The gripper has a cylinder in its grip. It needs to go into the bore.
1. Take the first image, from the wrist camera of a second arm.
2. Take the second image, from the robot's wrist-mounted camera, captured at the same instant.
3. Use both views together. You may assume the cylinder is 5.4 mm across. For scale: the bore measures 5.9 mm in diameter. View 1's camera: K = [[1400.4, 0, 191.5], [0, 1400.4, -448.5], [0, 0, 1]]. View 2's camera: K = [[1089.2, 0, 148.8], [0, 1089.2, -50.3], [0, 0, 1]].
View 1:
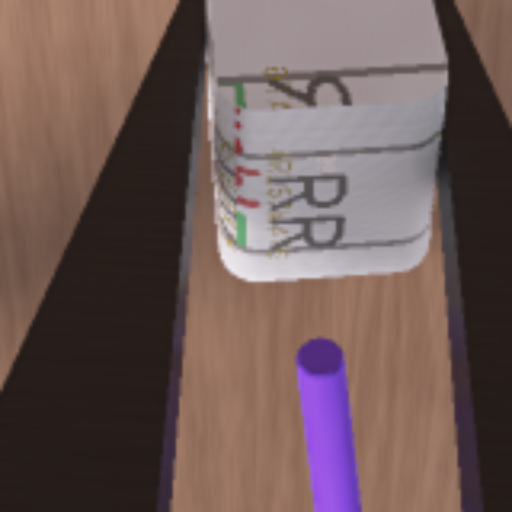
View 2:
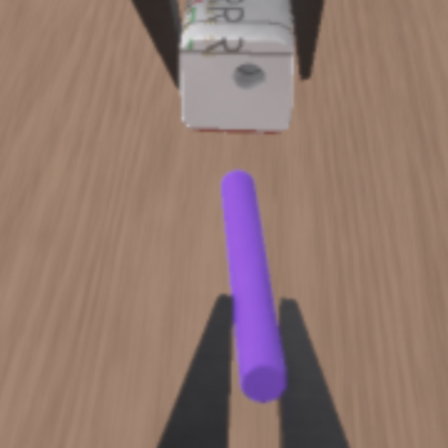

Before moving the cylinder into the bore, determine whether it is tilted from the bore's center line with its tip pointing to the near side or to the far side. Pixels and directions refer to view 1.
far side

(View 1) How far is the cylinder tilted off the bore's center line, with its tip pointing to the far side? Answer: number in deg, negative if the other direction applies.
14

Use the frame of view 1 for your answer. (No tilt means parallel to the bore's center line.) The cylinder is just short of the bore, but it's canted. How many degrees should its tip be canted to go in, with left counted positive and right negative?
-8°

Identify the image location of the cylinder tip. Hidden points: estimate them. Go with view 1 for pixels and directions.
(320, 356)

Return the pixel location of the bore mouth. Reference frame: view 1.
(340, 196)

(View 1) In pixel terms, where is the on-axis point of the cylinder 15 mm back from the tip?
(332, 458)

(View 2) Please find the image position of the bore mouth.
(249, 77)

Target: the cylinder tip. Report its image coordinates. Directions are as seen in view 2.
(237, 185)

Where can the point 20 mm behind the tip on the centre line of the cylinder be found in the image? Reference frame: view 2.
(246, 250)

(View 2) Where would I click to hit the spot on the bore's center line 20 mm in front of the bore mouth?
(246, 148)

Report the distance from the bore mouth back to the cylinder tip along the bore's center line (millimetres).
29

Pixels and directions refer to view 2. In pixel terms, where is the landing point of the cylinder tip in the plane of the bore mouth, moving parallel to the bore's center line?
(242, 76)

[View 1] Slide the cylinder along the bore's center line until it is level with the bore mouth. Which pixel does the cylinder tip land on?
(327, 198)

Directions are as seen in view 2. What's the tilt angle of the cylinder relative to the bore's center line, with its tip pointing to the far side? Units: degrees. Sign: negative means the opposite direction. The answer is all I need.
15

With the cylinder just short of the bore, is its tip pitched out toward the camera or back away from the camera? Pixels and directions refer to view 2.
Back away from the camera
